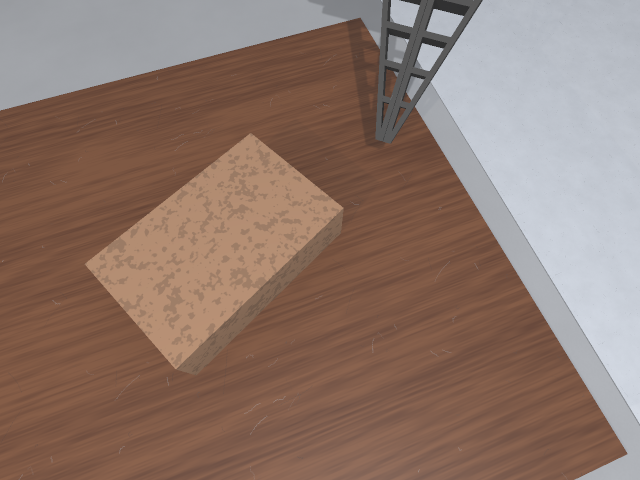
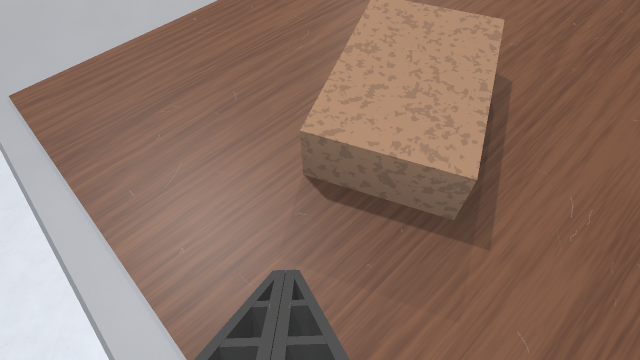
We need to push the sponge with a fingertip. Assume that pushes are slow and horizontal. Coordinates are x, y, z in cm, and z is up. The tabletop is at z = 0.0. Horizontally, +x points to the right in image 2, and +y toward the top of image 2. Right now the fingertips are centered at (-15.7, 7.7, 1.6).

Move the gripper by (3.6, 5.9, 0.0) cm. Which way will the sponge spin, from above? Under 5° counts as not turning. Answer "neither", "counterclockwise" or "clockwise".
neither

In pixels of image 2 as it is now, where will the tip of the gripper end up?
(382, 138)

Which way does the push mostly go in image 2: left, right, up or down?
up
